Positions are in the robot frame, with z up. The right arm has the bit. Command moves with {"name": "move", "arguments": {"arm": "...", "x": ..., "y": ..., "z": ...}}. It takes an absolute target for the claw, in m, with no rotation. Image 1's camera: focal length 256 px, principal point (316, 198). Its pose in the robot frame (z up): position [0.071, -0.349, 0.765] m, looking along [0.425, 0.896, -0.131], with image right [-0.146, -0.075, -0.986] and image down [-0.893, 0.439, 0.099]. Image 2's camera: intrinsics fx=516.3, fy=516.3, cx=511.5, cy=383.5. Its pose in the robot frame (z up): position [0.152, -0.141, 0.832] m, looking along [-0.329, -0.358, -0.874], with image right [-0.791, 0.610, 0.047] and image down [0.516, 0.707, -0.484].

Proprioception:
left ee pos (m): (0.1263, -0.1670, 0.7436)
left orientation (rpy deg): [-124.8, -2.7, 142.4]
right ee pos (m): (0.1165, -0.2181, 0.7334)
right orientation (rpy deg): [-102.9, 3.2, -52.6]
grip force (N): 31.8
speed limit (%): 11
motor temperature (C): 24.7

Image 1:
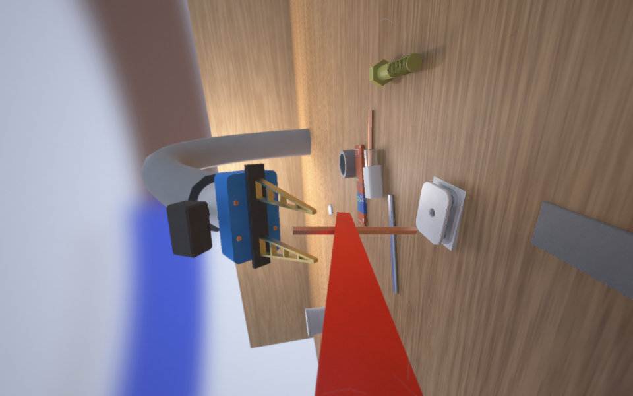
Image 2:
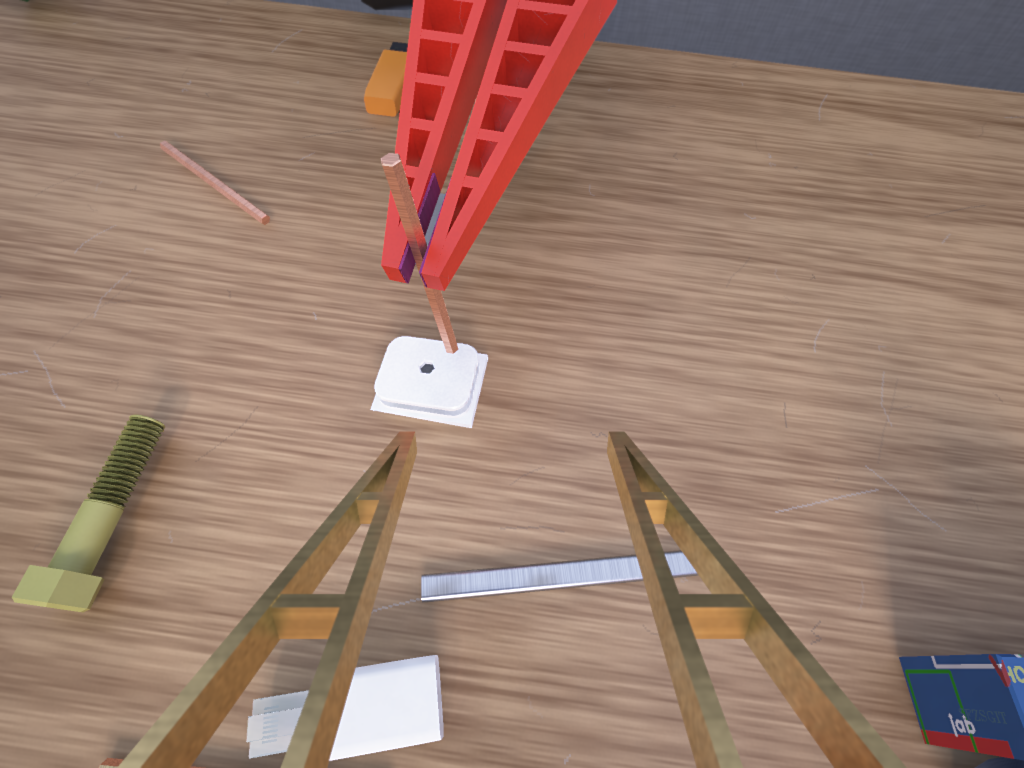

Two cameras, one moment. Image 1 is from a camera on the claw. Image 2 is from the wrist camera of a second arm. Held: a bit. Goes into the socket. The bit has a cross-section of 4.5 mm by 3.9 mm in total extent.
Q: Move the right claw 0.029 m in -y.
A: {"name": "move", "arguments": {"arm": "right", "x": 0.1165, "y": -0.2471, "z": 0.7334}}
